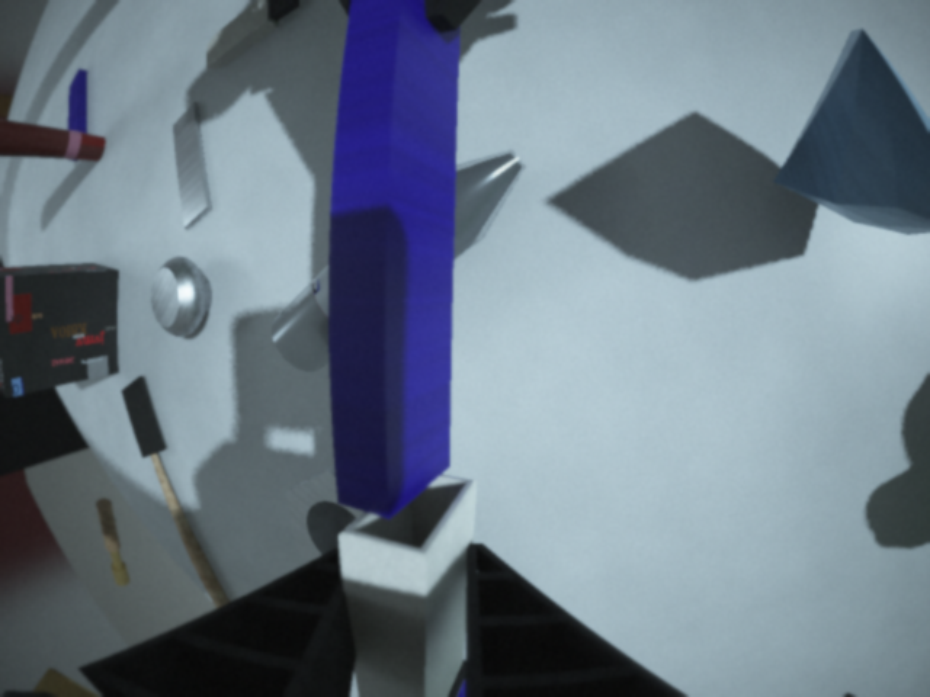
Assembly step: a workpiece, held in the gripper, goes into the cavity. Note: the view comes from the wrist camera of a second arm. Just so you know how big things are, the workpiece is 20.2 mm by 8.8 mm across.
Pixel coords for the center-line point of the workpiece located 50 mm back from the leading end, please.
[401, 156]
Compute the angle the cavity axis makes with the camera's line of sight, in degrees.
61°
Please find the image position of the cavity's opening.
[416, 504]
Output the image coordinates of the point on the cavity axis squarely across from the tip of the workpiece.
[416, 502]
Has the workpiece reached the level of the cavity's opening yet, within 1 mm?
yes
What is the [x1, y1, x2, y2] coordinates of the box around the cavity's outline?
[351, 471, 467, 548]
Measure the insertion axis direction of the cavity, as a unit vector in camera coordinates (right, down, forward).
[-0.05, 0.99, 0.15]
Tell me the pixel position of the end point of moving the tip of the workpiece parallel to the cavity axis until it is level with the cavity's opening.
[398, 486]
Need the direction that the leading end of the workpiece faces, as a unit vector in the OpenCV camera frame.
[-0.02, 0.99, 0.14]
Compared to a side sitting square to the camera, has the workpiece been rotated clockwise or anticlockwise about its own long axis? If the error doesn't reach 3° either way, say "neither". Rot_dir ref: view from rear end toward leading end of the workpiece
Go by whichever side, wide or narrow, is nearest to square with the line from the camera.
clockwise
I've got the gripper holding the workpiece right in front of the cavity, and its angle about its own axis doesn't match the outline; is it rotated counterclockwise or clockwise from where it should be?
It's rotated 6° clockwise from where it should be.
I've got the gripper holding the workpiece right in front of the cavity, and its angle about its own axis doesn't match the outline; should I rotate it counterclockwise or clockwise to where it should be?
Rotate it 6° counterclockwise.
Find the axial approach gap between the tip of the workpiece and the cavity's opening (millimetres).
0 mm
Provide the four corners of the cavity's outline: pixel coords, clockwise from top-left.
[351, 530], [413, 471], [467, 481], [420, 548]
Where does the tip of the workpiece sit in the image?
[398, 484]
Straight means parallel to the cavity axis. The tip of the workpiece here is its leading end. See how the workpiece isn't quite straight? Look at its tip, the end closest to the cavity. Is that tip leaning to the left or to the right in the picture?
Right
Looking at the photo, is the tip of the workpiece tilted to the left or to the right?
To the right.
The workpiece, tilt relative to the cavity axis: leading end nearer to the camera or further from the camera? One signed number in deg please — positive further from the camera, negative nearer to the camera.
-1
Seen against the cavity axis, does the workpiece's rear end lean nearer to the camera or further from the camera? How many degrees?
further, 1°
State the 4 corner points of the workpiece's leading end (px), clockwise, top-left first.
[337, 503], [405, 458], [450, 467], [389, 519]
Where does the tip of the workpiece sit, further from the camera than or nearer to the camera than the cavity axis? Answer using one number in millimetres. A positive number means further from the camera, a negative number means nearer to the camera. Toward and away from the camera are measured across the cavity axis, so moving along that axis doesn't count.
6
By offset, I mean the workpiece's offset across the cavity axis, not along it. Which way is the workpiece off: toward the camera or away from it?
Away from the camera, 6 mm.
